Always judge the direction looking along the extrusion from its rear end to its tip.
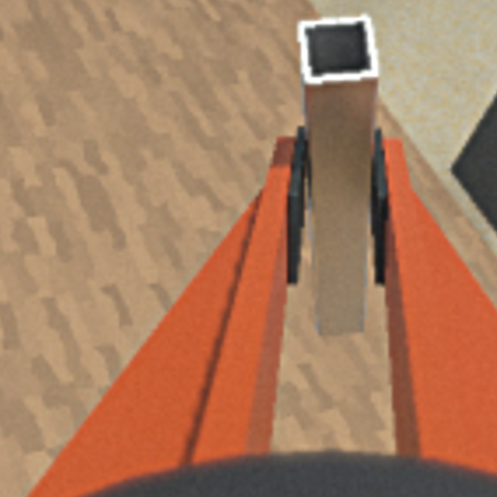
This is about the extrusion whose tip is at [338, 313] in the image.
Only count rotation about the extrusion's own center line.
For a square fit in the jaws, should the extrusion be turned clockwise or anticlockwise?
Clockwise
